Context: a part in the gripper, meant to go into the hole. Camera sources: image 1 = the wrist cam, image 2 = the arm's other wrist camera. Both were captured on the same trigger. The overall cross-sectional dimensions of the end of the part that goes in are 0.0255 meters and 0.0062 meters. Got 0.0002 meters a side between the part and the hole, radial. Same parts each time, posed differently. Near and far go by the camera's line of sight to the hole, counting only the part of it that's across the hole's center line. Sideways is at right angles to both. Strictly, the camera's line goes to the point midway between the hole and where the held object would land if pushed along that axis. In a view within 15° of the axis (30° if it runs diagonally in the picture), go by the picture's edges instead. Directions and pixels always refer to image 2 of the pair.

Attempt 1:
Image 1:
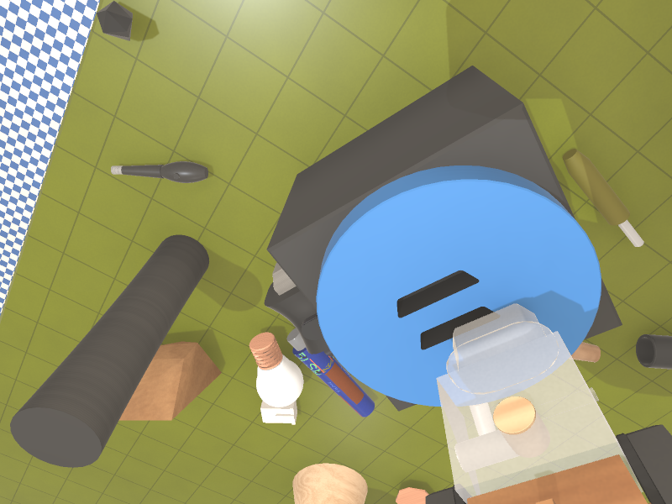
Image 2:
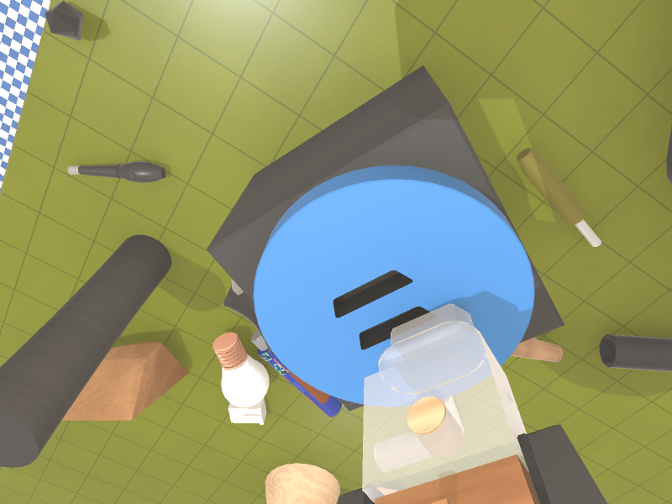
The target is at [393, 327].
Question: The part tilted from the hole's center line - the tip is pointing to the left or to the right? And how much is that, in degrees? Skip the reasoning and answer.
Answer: 0°
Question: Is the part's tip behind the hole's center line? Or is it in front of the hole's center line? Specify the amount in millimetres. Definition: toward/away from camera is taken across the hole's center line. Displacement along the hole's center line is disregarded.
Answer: in front, 1 mm
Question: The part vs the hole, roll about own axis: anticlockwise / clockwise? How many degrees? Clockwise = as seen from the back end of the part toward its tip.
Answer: clockwise, 1°
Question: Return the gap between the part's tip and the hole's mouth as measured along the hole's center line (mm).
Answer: 0 mm

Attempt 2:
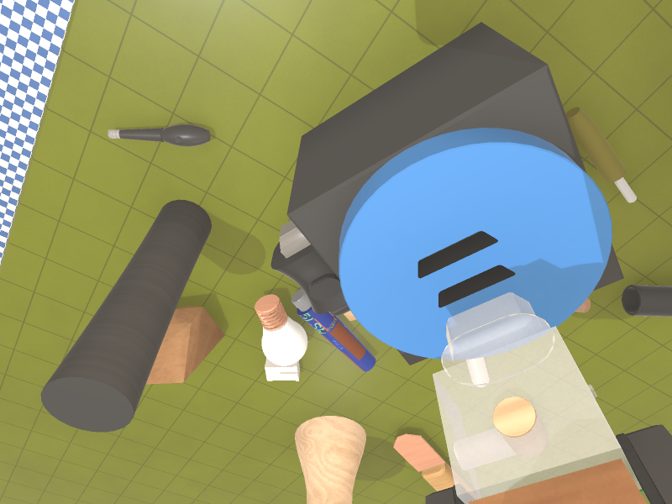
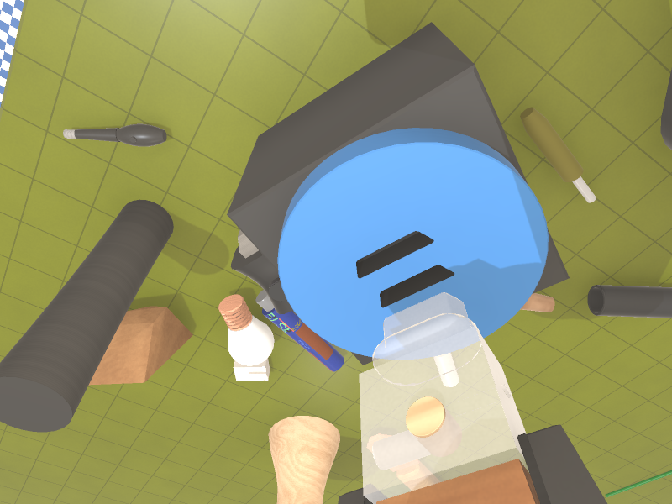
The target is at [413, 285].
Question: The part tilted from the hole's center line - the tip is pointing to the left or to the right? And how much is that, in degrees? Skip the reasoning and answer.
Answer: 0°
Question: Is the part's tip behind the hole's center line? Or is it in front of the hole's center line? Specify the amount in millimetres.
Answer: 0 mm
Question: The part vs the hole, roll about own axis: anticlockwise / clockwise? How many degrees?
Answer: 0°
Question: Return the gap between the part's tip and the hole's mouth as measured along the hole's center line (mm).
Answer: 12 mm

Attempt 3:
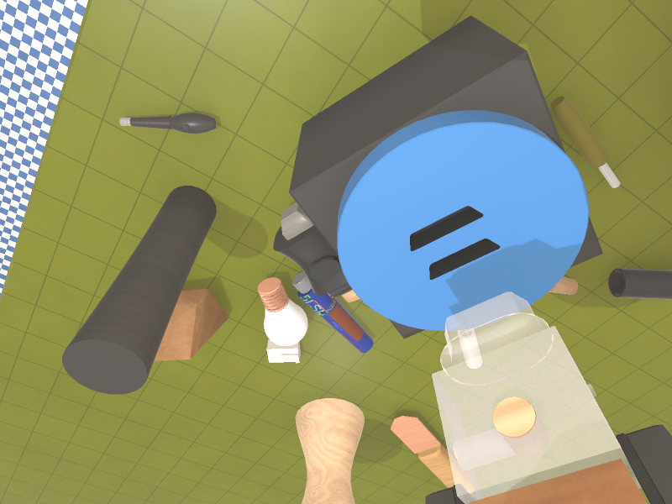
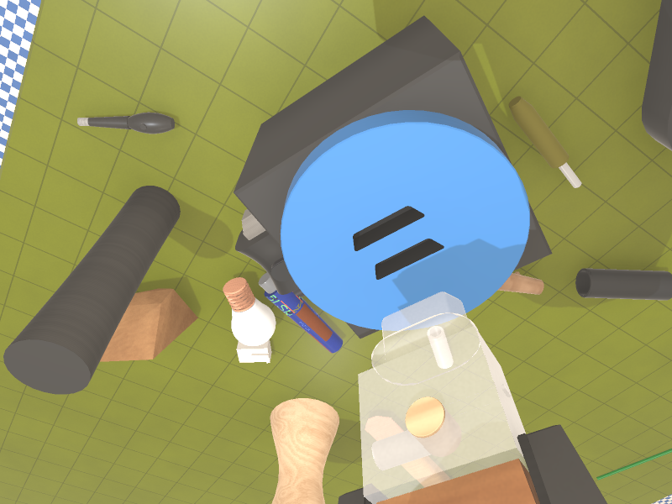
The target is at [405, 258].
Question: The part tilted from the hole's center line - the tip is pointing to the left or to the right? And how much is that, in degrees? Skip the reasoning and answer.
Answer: 0°
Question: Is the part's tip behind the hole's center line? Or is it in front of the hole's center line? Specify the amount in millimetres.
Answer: 0 mm
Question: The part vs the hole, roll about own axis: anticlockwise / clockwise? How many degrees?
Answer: 0°
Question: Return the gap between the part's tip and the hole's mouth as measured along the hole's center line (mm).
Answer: 26 mm

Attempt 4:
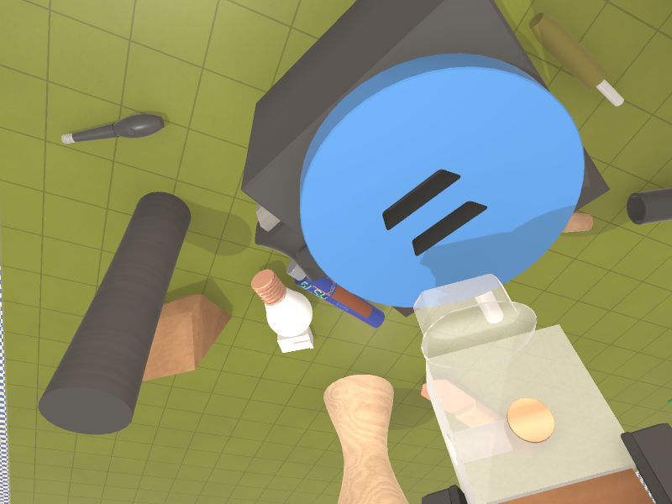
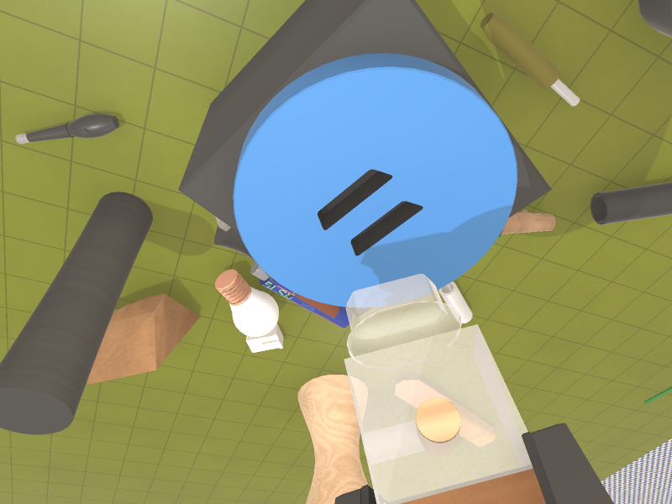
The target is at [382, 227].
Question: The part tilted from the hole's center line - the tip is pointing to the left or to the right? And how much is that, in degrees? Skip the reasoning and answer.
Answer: left, 5°
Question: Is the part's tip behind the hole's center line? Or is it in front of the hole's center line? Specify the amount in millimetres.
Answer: behind, 6 mm
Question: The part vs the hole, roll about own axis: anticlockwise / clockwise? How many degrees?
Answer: clockwise, 32°
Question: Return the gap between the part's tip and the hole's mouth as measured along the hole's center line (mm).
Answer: 19 mm

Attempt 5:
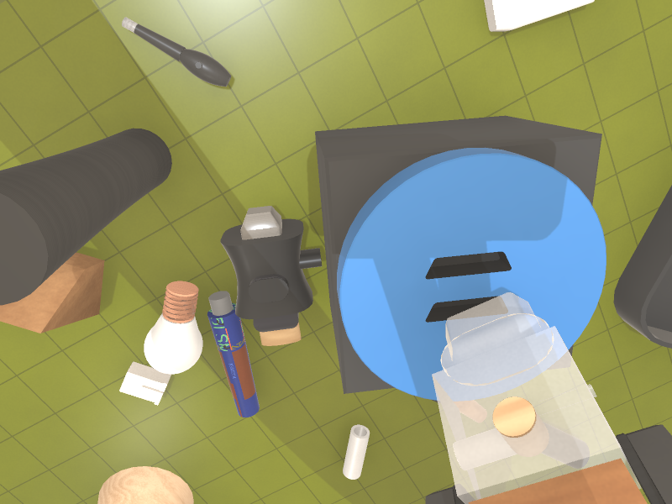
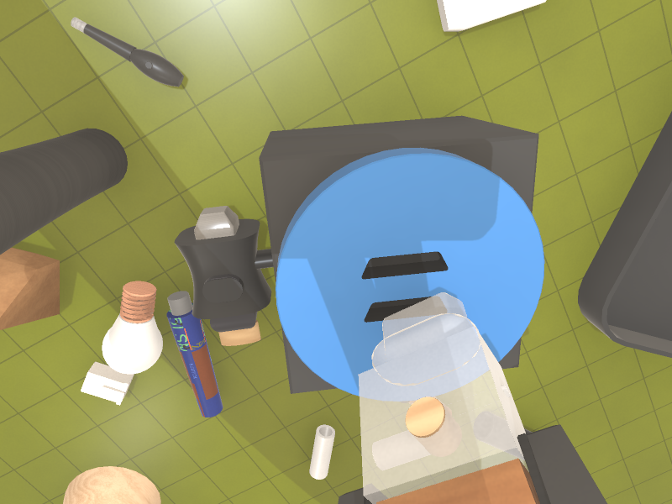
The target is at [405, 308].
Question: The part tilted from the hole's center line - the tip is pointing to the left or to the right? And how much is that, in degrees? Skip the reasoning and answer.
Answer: right, 11°
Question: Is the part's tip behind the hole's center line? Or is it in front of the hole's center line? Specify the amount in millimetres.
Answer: in front, 1 mm
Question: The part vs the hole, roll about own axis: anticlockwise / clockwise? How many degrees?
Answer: anticlockwise, 29°
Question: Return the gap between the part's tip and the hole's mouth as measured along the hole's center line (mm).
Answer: 5 mm
